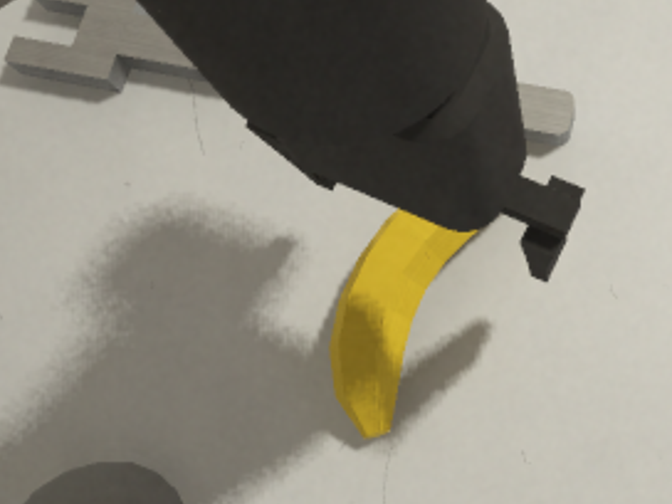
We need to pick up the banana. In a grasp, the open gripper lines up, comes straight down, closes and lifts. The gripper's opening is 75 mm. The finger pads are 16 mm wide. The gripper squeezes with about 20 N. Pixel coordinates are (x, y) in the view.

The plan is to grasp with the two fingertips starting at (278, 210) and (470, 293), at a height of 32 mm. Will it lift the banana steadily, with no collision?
No
